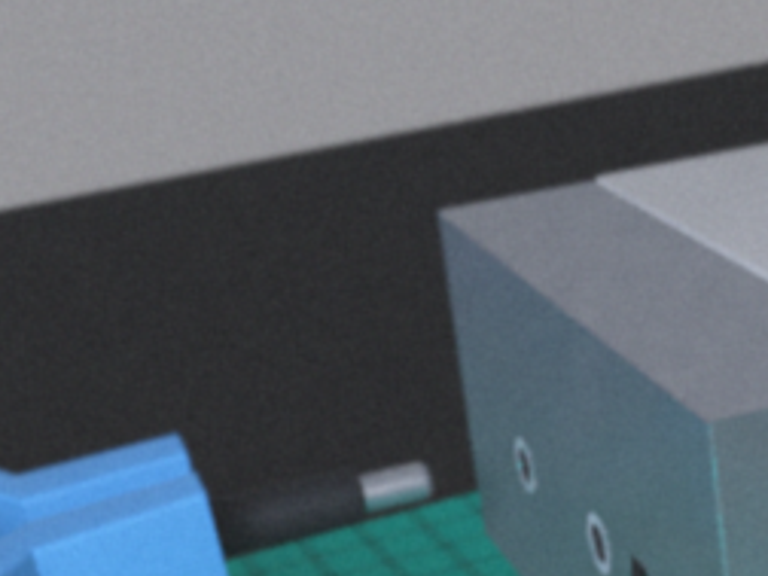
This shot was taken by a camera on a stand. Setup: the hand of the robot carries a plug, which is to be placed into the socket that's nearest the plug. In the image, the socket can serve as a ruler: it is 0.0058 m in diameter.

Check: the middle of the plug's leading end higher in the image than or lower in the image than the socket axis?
higher
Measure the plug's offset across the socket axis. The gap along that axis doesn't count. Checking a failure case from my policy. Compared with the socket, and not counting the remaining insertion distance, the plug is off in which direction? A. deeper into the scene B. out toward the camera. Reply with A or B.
A
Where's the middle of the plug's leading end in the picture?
[427, 479]
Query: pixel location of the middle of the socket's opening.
[525, 465]
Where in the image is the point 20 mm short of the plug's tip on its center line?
[297, 510]
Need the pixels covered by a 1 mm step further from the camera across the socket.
1.5
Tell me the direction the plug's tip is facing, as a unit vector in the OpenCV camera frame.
[0.92, -0.20, 0.34]
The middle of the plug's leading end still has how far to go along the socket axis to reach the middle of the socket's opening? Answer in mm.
14.4 mm
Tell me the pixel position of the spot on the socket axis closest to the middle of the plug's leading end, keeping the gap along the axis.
[433, 487]
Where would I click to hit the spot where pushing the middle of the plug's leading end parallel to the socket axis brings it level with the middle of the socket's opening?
[518, 457]
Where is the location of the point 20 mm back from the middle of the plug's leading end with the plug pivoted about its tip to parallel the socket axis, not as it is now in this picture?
[297, 510]
